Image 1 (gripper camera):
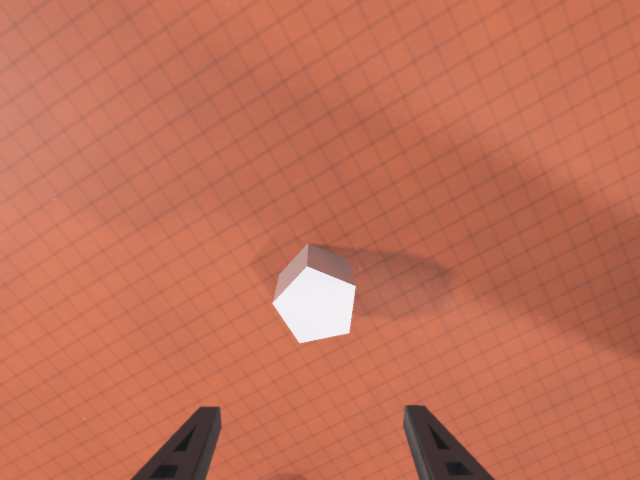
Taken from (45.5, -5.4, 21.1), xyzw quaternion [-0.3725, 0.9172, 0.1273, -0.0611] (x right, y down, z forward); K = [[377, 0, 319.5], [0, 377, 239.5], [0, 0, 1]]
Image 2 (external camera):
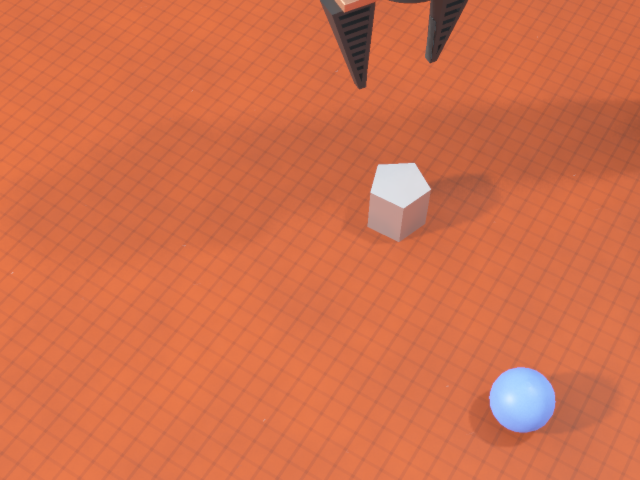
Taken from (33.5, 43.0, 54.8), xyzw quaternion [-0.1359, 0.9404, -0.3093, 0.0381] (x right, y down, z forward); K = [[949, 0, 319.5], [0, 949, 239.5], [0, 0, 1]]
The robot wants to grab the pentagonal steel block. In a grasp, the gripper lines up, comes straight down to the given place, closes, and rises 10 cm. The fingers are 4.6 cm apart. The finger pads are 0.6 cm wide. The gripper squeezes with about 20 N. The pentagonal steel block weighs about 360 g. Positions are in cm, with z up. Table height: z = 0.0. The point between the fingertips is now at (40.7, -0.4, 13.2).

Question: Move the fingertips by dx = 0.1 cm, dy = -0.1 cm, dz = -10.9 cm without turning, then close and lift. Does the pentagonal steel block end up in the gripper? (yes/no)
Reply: no

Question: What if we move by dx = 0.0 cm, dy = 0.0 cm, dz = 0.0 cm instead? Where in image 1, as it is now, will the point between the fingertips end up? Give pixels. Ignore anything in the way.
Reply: (312, 415)
